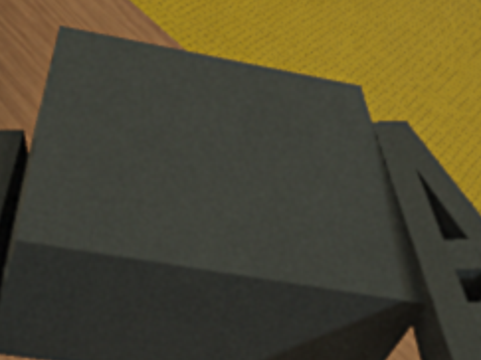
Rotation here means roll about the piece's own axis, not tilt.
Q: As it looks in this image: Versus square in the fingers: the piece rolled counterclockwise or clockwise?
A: clockwise

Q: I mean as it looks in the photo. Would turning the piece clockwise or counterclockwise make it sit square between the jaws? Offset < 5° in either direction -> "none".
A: counterclockwise

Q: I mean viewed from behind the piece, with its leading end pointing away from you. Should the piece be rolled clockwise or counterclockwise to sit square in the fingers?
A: counterclockwise

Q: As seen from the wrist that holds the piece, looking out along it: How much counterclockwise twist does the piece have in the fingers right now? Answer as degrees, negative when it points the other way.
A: -17.1
